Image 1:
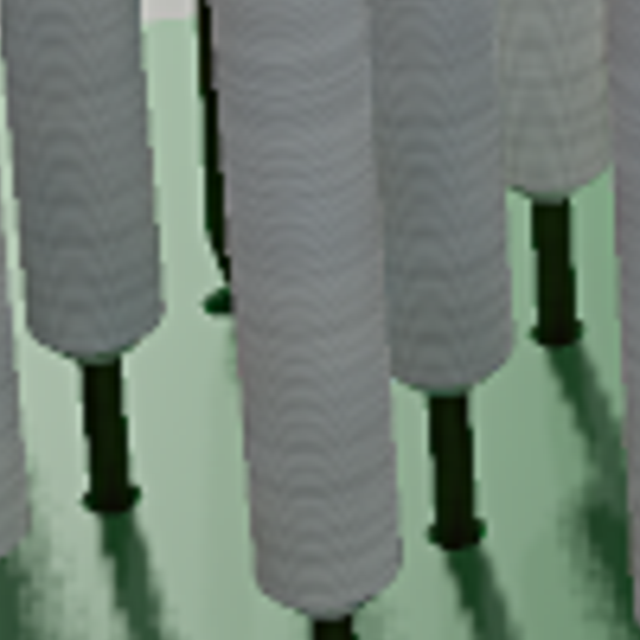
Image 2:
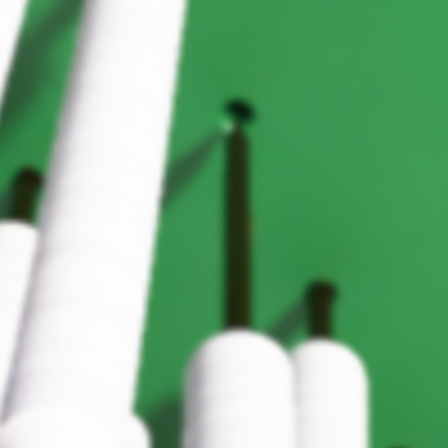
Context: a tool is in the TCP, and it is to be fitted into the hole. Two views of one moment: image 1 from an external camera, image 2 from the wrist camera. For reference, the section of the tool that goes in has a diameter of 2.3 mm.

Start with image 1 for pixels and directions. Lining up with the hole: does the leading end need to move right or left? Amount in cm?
Right, 0.01 cm
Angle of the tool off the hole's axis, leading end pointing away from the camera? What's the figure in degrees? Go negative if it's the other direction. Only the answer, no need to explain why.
-2
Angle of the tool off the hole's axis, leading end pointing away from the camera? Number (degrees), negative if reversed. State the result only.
-2
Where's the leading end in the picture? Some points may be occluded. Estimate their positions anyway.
[229, 286]
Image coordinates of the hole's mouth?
[231, 302]
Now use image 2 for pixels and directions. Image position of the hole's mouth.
[237, 115]
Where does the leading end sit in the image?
[236, 121]
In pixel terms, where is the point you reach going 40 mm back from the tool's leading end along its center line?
[239, 444]
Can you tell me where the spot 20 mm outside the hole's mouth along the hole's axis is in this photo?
[226, 258]
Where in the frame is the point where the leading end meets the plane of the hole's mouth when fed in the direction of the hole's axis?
[237, 114]
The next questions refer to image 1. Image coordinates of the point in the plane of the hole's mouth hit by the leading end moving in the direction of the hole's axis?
[230, 302]
